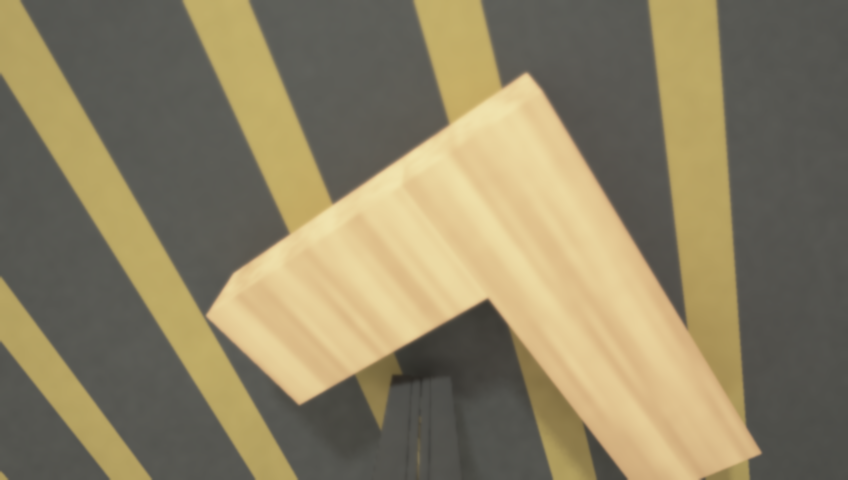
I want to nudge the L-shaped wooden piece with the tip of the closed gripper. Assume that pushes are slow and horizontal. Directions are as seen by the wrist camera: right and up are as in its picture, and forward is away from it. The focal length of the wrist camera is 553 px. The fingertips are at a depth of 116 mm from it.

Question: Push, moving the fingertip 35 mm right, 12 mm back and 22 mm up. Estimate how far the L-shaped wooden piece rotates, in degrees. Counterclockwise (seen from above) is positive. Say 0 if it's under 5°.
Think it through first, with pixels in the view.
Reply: The push goes from (420, 400) to (608, 300).
In the view, it goes mostly right.
The center of mass is at (513, 302). Projected to the push's height, it's at (512, 298).
The push's line passes below the center of mass.
Pushing right, below the center of mass, turns it counterclockwise.
Answer: 21
